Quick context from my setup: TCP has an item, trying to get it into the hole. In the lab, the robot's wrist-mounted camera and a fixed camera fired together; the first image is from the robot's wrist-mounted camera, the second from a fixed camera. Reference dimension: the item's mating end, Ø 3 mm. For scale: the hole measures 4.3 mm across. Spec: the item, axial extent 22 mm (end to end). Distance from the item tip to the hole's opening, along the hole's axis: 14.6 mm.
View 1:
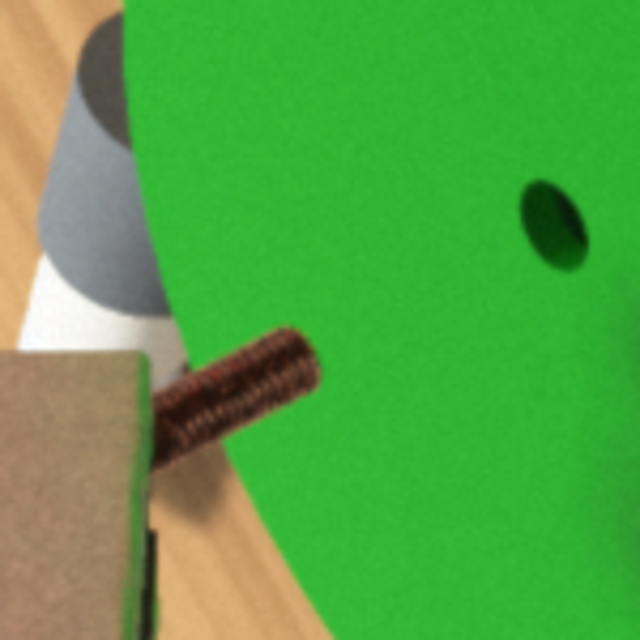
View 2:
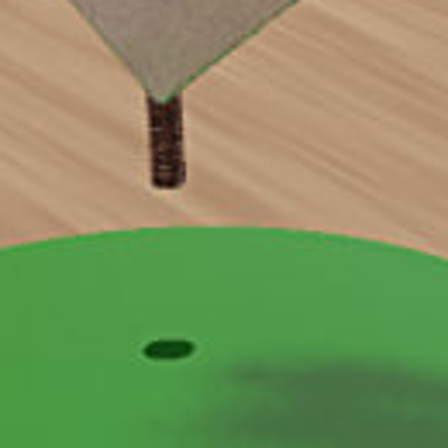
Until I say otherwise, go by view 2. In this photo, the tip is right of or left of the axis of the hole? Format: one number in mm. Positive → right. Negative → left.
+0.5
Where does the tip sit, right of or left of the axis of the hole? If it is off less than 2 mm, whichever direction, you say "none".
none
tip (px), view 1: [300, 357]
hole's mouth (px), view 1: [553, 226]
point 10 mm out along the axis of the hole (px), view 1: [379, 317]
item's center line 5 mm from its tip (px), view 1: [202, 408]
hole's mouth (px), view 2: [169, 349]
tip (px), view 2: [168, 184]
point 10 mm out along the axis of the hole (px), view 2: [163, 238]
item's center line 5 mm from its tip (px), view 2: [164, 126]
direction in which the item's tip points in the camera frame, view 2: [-0.05, 0.93, 0.37]
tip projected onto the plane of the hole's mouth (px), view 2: [175, 347]
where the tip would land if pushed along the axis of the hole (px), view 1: [560, 221]
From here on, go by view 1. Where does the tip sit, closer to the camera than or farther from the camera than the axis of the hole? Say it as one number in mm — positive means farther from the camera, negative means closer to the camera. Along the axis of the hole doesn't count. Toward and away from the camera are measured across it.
-0.6
